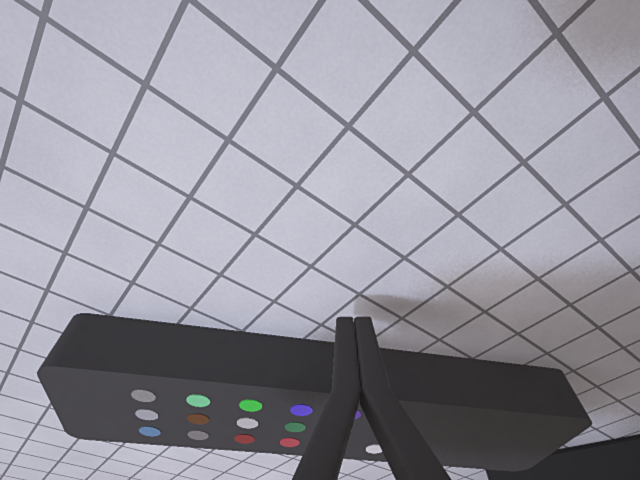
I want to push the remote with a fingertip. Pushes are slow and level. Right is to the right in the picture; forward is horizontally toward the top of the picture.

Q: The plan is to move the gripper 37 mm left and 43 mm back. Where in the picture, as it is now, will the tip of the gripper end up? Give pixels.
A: (244, 404)

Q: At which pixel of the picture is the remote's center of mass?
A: (328, 403)

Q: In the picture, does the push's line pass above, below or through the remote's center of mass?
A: Above it

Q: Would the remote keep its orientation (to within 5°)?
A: No
